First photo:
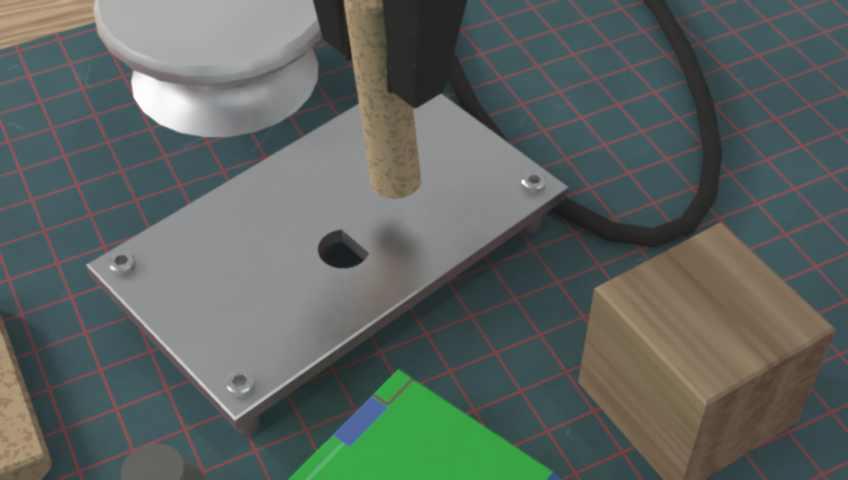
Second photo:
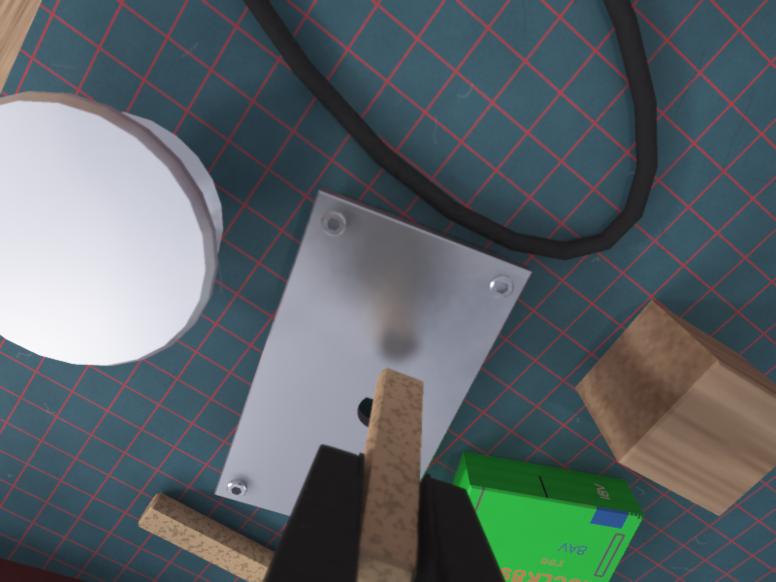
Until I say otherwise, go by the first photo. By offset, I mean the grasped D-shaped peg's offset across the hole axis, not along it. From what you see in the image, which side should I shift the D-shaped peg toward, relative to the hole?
The left
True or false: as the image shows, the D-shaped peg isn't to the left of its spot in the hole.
True
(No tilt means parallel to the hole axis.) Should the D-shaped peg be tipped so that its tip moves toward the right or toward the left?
Its tip should move toward the left.
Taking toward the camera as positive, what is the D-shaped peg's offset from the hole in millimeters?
-10 mm
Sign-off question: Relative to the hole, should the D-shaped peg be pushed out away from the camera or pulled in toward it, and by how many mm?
In toward the camera, 10 mm
